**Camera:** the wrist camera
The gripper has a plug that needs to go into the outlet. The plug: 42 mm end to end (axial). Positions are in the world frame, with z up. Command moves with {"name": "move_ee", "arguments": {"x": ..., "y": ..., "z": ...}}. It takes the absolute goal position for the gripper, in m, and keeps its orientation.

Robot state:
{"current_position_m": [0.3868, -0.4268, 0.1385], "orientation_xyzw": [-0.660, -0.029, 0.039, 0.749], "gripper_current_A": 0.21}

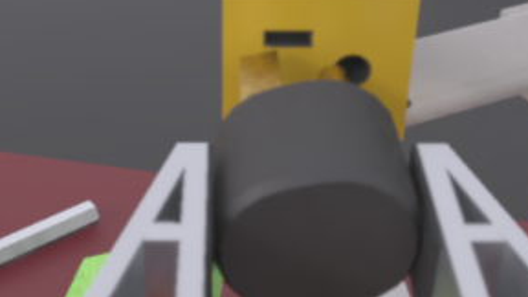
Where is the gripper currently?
[0.3868, -0.4268, 0.1385]

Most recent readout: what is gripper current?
0.21 A
